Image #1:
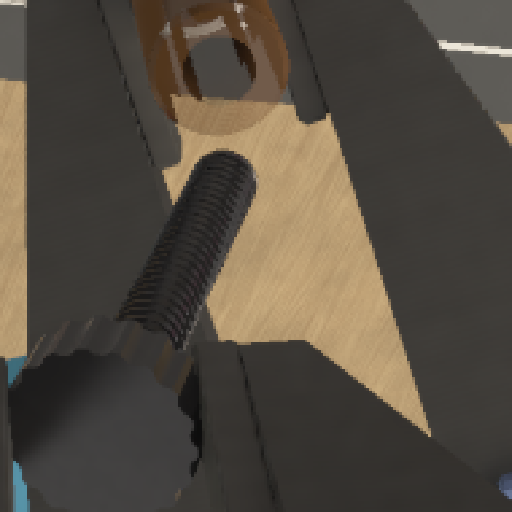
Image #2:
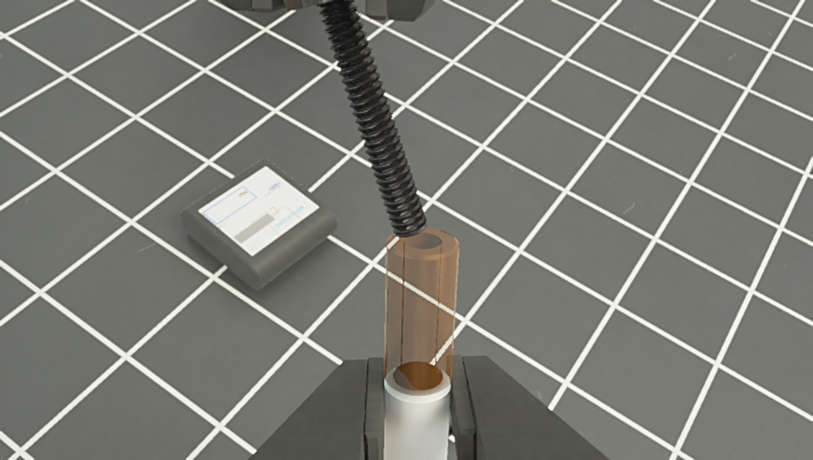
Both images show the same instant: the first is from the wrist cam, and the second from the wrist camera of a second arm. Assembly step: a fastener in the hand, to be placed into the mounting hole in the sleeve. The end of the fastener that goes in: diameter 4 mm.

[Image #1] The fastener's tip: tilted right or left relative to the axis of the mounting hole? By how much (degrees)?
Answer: Right, 18.4°

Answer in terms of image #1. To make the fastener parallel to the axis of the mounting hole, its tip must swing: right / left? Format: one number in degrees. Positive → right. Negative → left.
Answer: -18.4

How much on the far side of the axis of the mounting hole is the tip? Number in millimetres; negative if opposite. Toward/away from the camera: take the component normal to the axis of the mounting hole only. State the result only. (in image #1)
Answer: 5.2

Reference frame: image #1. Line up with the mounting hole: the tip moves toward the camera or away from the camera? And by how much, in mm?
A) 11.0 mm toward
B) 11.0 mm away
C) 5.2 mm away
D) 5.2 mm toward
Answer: D
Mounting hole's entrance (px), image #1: (219, 71)
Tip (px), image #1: (226, 178)
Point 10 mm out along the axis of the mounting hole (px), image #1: (237, 128)
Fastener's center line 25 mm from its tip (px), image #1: (118, 396)
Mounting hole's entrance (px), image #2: (422, 240)
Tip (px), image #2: (411, 229)
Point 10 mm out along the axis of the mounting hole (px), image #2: (425, 159)
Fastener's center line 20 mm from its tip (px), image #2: (352, 51)
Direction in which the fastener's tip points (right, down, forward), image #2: [0.29, 0.87, 0.39]
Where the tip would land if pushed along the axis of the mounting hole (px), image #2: (410, 260)
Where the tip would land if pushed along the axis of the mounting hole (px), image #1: (219, 155)

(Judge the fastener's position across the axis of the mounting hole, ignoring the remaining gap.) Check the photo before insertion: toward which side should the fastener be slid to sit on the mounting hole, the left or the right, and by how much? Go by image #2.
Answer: The right, 1.3 mm

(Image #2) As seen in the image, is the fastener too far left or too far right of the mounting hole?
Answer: Too far left

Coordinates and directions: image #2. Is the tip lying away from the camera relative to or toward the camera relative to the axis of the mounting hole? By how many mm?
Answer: Toward, 5.2 mm
